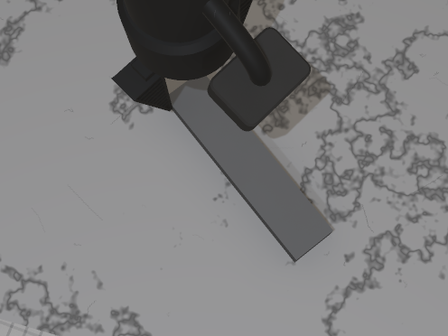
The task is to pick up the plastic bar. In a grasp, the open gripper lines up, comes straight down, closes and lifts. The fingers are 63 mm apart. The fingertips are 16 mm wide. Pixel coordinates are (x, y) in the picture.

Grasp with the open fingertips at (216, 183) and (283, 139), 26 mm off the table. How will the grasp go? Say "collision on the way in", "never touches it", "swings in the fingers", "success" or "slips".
never touches it
